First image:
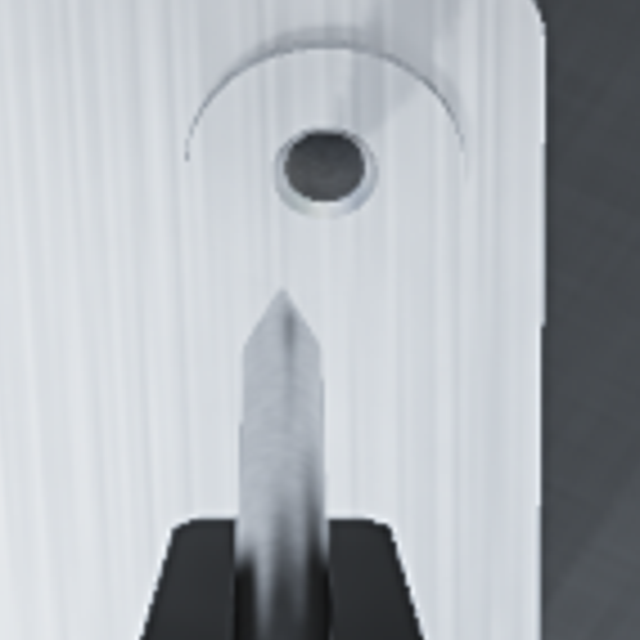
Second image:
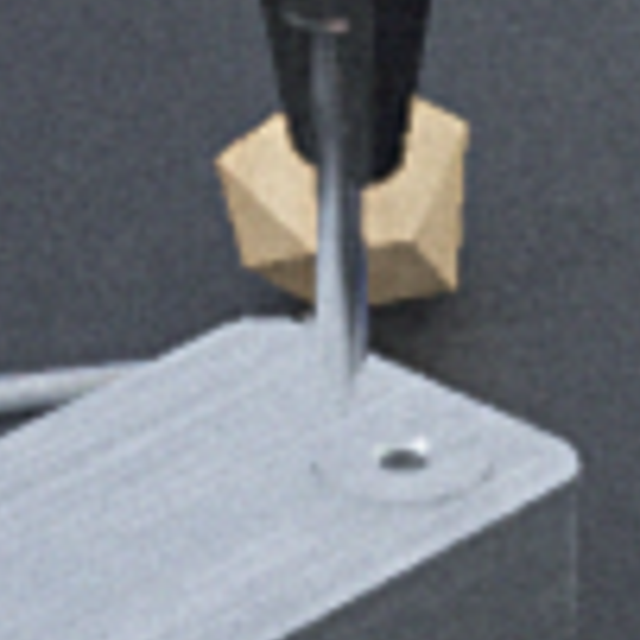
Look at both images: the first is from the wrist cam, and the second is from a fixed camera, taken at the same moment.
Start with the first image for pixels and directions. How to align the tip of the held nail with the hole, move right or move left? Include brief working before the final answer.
Tip at [282, 293], hole at [325, 173]
Gap along the axis ≈ 5.9 mm
Pushed straight in, it lands at [282, 249]
Its miss has a component of 43.9 px left
Scale that way ≈ 14.54 px/mm
Offset = 43.9 / 14.54 = 3.0 mm
Answer: Right
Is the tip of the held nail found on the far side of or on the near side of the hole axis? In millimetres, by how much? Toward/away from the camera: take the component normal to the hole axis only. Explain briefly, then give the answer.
The first image: tip at [282, 293], hole at [325, 173]
The second image: tip at [343, 418], hole at [403, 455]
Let g be the gap along the axis, d the offset away from the first image's camera, and s the offset to the right in the first image
s ≈ -3.0 mm
In the first image it looks 8.0 mm out along the axis: 0.48 g + 0.87 d + 0.01 s = 8.0
In the second image it looks 4.0 mm out along the axis: 0.87 g - 0.35 d - 0.35 s = 4.0
Solving: g = 5.8 mm, d = 6.0 mm
Answer: Far side, 6.0 mm
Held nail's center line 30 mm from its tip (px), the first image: [282, 565]
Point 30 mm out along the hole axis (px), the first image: [332, 420]
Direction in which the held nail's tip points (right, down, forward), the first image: [0.00, -0.39, 0.92]
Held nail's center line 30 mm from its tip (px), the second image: [339, 168]
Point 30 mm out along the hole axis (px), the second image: [400, 207]
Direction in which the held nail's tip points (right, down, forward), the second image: [0.03, 0.87, 0.50]
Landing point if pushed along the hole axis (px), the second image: [344, 466]
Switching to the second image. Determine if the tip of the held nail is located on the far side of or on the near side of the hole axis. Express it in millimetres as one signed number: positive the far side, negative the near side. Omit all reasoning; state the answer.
-2.1
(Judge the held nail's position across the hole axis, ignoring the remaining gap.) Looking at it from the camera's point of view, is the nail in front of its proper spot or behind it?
front
